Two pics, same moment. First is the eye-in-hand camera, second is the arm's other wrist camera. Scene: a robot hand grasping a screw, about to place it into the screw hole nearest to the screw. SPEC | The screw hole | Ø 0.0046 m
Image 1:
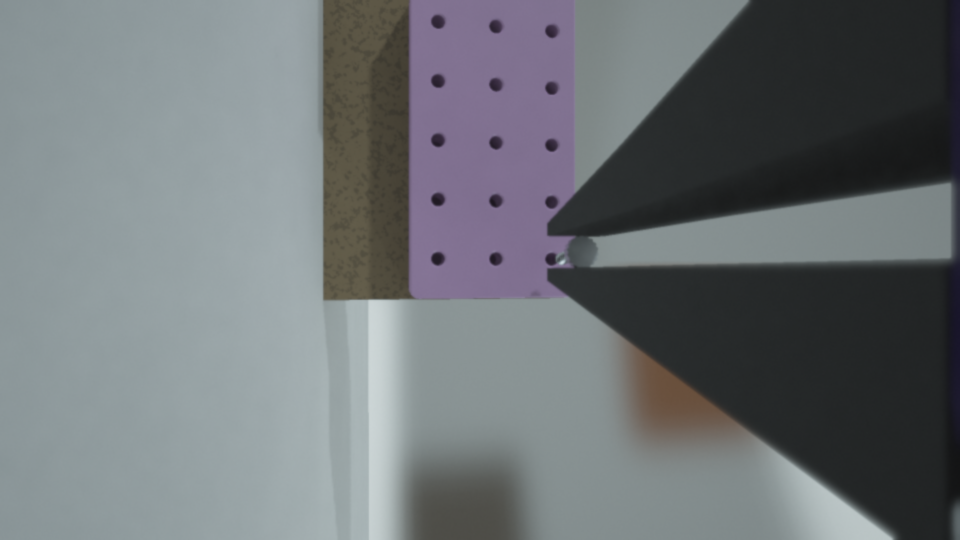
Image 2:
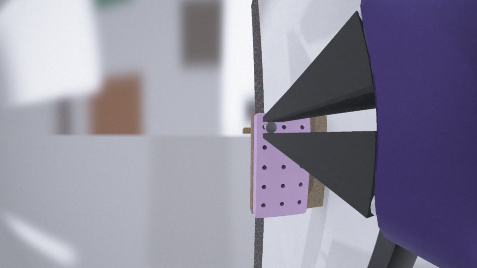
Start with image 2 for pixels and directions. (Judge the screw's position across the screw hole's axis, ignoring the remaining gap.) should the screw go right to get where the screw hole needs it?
yes

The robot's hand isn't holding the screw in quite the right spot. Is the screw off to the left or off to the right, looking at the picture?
It's off to the left.

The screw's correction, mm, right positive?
0.8 mm

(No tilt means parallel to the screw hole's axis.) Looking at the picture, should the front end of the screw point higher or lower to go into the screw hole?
lower

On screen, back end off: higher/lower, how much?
Lower, 5°

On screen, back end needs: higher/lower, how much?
Higher, 5°
